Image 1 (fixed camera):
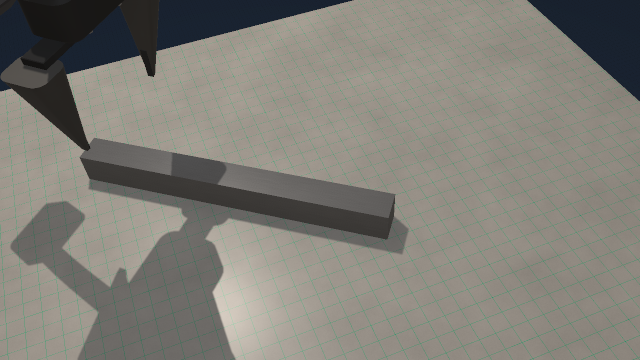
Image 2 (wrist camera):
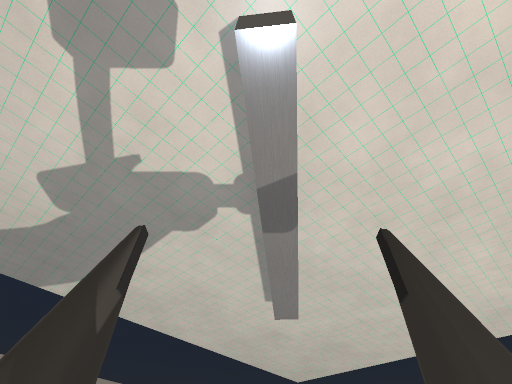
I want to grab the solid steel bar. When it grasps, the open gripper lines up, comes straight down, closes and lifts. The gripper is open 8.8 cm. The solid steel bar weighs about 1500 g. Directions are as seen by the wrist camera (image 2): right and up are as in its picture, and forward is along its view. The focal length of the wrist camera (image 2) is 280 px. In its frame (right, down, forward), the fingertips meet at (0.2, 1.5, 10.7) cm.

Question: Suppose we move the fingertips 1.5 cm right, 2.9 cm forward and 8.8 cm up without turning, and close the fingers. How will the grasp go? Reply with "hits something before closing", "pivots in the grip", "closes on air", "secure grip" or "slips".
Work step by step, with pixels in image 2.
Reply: Open fingertips: (201, 41) and (383, 41)
Their height above the table: 0.8 cm
Way in: clear.
The fingers overlap it by 1.9 cm from their tips.
Width at the pads: 2.5 cm
Once gripped, the pads press on it head-on.
Weight: about 1500 g
Center of mass: (279, 223), 12.7 cm horizontally from the middle of where it's gripped
That's more twist than the pads can resist.
Answer: pivots in the grip

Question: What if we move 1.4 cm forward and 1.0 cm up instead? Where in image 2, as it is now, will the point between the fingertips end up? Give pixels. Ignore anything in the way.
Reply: (260, 203)

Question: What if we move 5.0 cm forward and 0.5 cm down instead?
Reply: (259, 227)
